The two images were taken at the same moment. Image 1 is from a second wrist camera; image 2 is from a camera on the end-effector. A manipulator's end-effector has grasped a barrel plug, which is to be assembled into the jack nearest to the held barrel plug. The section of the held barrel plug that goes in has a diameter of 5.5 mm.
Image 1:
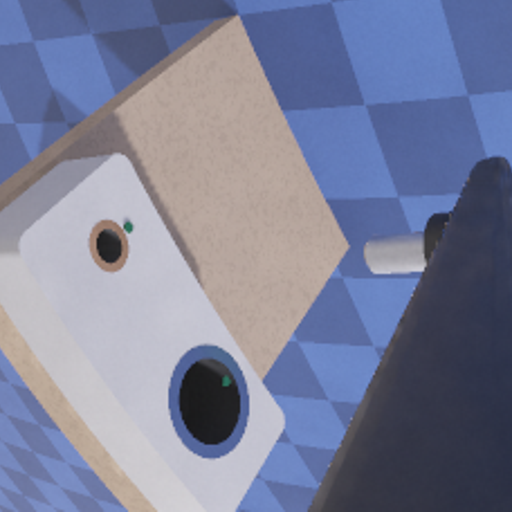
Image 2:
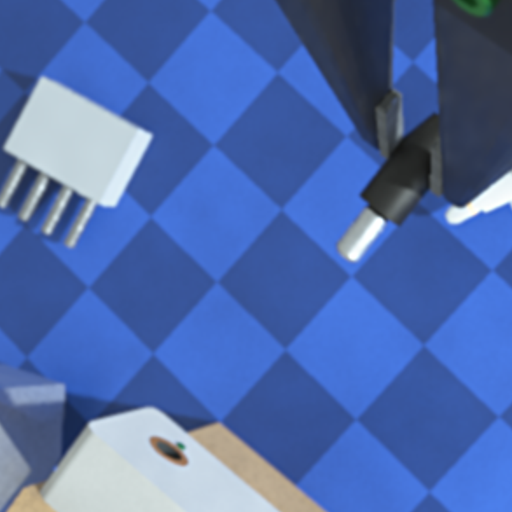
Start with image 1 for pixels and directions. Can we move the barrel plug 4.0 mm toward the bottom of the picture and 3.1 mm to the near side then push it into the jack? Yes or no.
No. That move goes the wrong way. Shift the barrel plug 4.0 mm toward the top of the picture and 3.1 mm to the near side. Then push it straight in.
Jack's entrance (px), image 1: x=109, y=246
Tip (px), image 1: x=371, y=254
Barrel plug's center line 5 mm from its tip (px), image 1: x=402, y=252
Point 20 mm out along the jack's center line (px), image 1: x=191, y=241
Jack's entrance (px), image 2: x=168, y=451
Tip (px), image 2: x=344, y=256
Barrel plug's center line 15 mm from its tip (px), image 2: x=392, y=194
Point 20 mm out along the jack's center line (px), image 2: x=229, y=369
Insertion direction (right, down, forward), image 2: [-0.59, 0.80, 0.05]
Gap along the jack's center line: 51.1 mm
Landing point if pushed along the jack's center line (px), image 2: x=188, y=467
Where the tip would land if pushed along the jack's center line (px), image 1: x=124, y=268
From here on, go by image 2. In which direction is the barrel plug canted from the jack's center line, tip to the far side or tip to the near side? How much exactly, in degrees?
Far side, 1°
